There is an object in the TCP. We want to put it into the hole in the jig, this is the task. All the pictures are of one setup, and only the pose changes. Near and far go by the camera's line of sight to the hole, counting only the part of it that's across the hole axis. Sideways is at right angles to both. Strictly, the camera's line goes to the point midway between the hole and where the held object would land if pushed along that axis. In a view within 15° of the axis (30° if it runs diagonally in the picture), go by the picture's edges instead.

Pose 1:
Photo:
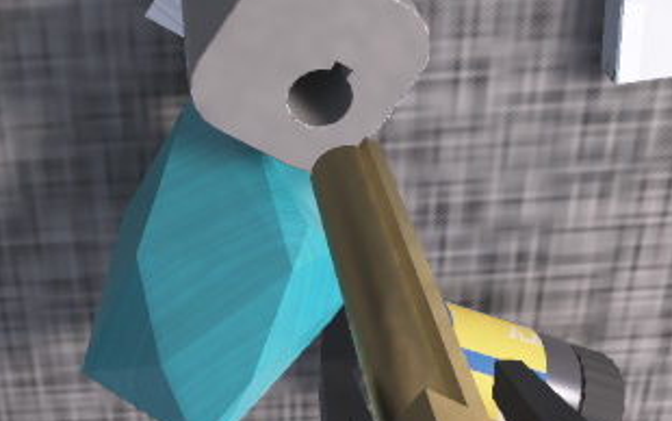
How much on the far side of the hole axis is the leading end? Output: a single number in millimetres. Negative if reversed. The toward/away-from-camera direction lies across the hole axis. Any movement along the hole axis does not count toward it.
-0.2

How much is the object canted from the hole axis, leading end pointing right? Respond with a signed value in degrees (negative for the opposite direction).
0

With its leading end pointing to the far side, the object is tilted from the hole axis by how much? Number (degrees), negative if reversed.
0

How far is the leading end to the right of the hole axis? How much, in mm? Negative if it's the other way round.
0.1

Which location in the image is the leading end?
(344, 173)

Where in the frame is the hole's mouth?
(319, 98)

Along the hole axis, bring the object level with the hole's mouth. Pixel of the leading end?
(319, 97)

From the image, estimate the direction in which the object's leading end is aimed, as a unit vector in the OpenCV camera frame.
[0.00, -0.48, 0.88]

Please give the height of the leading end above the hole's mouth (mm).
27.1 mm

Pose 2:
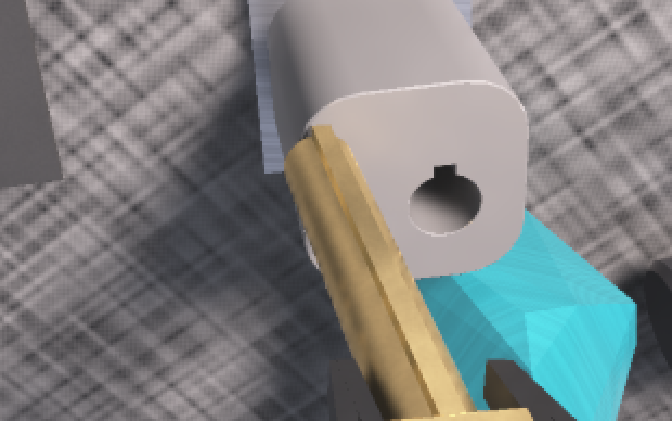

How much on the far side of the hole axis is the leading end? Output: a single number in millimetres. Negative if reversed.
-17.5

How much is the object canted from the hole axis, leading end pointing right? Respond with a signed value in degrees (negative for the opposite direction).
-4

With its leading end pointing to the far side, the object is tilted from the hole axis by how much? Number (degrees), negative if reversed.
-4

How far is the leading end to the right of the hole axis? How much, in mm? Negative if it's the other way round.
-17.3

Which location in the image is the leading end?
(317, 162)

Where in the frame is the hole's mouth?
(444, 205)

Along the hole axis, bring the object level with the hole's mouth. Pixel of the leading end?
(316, 159)

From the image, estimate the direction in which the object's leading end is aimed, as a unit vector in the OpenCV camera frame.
[-0.10, -0.52, 0.85]

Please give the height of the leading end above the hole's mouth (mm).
0.7 mm

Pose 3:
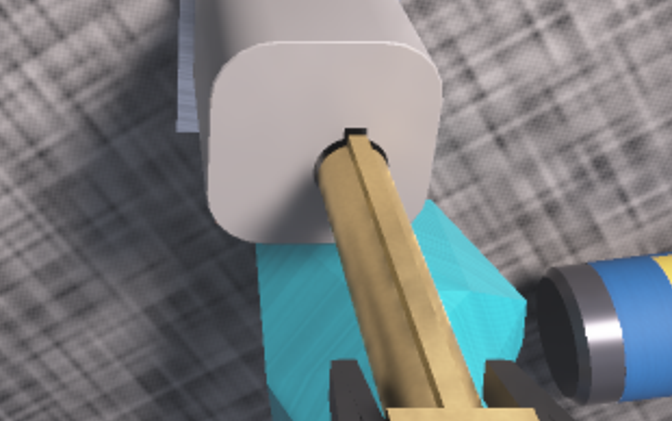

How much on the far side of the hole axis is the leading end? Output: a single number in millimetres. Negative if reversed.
0.0

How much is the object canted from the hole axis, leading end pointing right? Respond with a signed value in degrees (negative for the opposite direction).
0

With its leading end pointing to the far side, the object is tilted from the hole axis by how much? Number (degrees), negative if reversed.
0

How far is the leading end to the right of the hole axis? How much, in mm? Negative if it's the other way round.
0.0

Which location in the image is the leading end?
(352, 173)

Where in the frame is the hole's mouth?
(350, 169)

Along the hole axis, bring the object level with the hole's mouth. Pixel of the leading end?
(350, 169)

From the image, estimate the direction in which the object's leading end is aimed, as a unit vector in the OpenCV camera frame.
[0.00, -0.48, 0.88]

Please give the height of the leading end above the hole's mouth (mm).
1.1 mm

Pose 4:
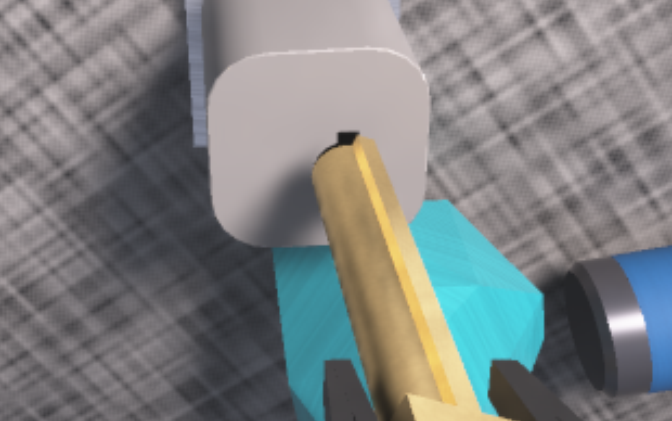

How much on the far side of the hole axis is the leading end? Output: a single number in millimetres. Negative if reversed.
-4.6

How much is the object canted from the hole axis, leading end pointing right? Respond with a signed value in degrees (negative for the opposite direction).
-2

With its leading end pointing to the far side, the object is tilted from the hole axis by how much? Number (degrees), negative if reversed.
-2

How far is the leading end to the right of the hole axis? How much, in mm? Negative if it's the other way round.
-0.4

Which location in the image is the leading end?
(345, 173)

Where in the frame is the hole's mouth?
(347, 172)

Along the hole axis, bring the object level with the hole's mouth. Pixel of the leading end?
(339, 151)

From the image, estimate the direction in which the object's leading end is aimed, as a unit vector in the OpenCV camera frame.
[0.00, -0.48, 0.88]

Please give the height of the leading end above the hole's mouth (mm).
7.5 mm

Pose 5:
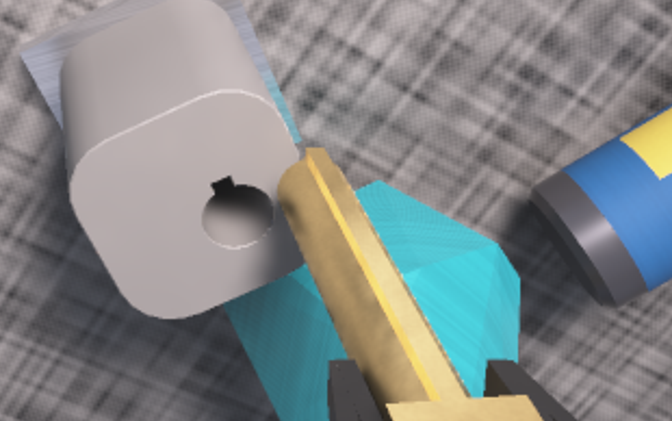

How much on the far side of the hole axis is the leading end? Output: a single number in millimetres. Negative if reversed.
-0.2

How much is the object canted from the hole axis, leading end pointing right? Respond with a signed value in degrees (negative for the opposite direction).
0

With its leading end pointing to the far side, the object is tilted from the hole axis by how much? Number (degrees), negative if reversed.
0

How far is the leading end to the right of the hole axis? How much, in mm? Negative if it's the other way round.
13.2

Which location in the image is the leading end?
(310, 186)

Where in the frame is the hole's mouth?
(238, 217)

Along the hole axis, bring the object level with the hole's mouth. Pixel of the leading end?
(309, 185)

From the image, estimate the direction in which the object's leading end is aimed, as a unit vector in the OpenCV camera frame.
[-0.10, -0.43, 0.89]

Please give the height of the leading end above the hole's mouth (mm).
0.2 mm

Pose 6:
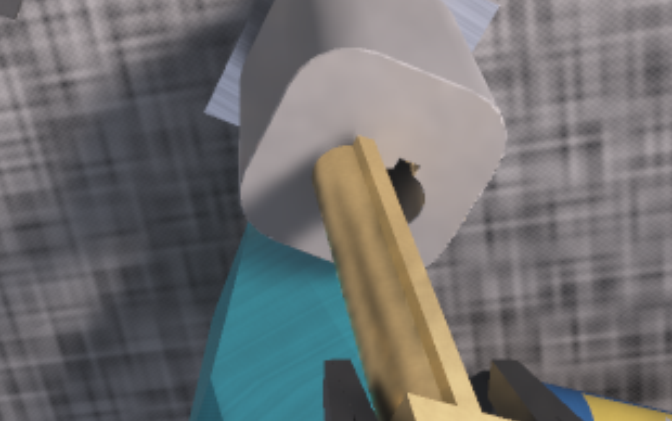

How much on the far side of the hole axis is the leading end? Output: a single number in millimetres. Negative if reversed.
-7.0

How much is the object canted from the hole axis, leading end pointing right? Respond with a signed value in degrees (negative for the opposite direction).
-5

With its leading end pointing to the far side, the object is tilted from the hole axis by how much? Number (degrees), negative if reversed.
-3

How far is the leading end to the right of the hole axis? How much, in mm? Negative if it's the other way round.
-5.8

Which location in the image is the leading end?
(345, 173)

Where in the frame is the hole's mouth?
(386, 200)

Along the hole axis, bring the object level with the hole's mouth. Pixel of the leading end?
(345, 171)

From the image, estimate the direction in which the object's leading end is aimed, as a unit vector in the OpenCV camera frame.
[0.00, -0.48, 0.88]

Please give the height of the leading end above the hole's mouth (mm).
0.7 mm

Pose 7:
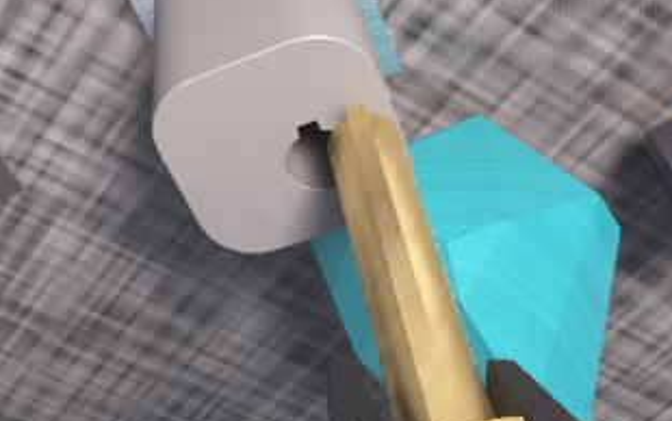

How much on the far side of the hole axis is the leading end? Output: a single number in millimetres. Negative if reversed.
-2.8

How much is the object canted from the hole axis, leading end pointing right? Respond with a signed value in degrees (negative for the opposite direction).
-1

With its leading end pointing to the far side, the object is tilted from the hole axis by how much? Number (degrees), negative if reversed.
-4

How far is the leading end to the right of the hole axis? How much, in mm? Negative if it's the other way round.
7.3

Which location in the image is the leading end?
(362, 139)

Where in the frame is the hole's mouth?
(322, 160)

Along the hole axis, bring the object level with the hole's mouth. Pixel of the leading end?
(362, 137)

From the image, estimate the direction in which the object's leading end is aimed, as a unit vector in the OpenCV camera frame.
[-0.01, -0.60, 0.80]

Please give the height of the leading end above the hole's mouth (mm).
0.5 mm
